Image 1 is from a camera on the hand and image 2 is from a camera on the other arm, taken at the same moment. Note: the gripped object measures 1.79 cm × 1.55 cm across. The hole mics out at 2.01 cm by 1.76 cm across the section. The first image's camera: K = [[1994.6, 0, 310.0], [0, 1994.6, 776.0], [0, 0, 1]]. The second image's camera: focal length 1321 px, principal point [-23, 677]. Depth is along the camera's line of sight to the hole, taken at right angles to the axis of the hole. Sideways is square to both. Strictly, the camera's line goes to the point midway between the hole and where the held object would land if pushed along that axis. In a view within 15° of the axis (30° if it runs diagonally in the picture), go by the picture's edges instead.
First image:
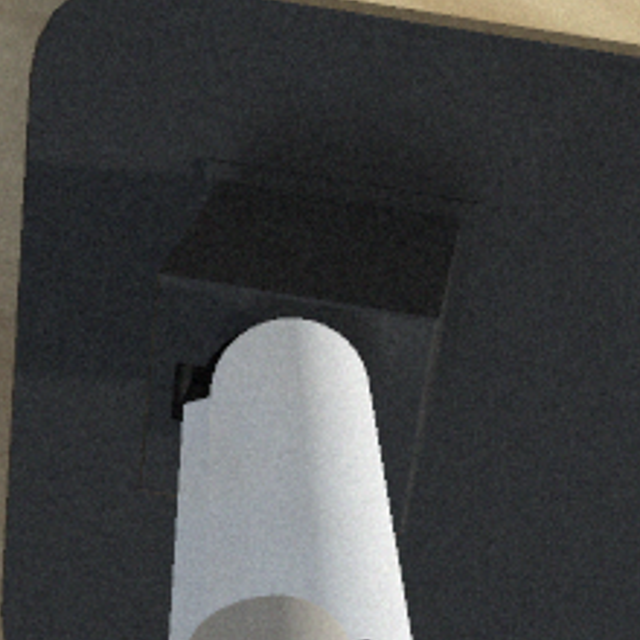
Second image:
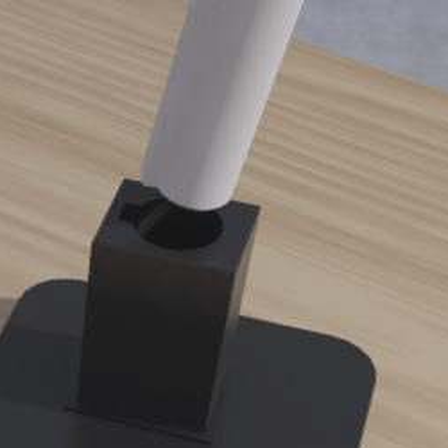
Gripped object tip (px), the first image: [289, 392]
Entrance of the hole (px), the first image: [282, 408]
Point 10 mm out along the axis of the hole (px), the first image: [269, 443]
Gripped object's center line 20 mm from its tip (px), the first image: [295, 470]
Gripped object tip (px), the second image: [191, 187]
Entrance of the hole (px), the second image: [177, 223]
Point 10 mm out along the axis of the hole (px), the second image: [184, 176]
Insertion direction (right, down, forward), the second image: [-0.01, 0.60, 0.80]
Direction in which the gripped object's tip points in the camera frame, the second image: [-0.16, 0.55, 0.82]
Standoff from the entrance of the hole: 5.5 mm
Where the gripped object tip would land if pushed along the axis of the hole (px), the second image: [187, 213]
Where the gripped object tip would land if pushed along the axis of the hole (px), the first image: [297, 374]
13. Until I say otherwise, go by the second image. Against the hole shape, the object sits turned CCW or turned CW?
CCW
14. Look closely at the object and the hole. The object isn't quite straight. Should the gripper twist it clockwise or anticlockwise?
clockwise
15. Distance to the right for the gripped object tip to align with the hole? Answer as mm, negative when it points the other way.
-1.5
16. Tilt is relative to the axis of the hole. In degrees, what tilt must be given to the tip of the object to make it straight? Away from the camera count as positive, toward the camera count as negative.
-2°
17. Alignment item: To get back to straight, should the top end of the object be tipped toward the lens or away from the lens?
The top end should be tipped 2° away from the lens.
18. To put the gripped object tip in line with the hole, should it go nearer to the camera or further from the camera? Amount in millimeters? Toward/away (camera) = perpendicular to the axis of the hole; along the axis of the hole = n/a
3.6 mm nearer
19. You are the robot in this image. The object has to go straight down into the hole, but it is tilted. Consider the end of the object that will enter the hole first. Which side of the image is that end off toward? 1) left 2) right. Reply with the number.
1
